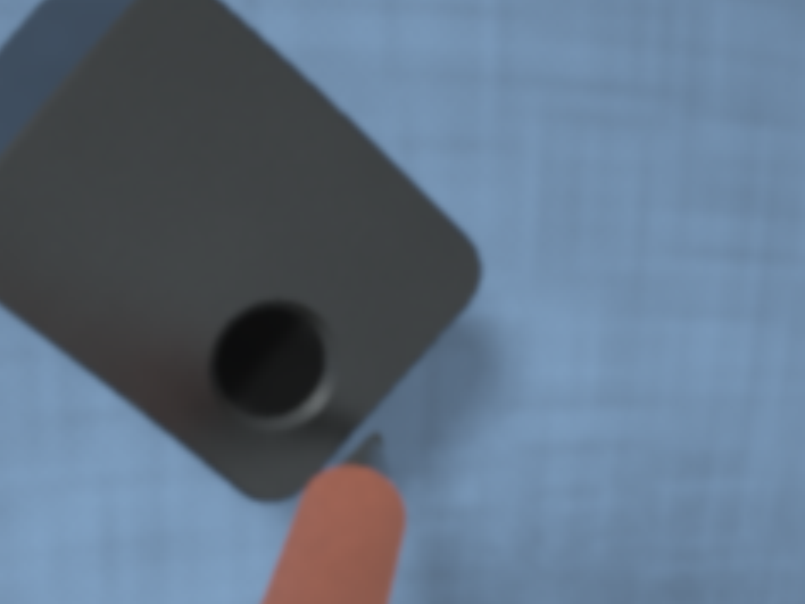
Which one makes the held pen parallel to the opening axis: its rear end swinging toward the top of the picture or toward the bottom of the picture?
up
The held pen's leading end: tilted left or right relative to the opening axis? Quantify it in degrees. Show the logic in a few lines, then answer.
Leading end at (376, 435)
30 mm back along its center line: (342, 548)
If it were straight, that would be at (502, 530)
The difference has a component of 138.3 px left
At about 9.58 px/mm, that's 138.3 / 9.58 = 14.4 mm
Its rear end leans asin(14.4 / 30) = 29° that way, so its leading end points right
Final answer: right, 29 degrees
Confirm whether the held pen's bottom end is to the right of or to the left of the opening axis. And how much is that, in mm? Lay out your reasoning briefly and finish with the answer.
Leading end at (376, 435), opening at (274, 365)
Gap along the axis ≈ 0.4 mm
Pushed straight in, it lands at (374, 434)
Its miss has a component of 105.8 px right
Scale that way ≈ 8.52 px/mm
Offset = 105.8 / 8.52 = 12.4 mm
Final answer: right, 12.4 mm
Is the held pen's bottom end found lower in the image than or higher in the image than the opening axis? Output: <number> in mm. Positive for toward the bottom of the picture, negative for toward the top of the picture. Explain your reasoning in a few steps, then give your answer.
Leading end at (376, 435), opening at (274, 365)
Gap along the axis ≈ 0.4 mm
Pushed straight in, it lands at (374, 434)
Its miss has a component of 68.7 px toward the bottom of the picture
Scale that way ≈ 8.72 px/mm
Offset = 68.7 / 8.72 = 7.9 mm
Final answer: 7.9
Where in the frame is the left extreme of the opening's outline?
(218, 366)
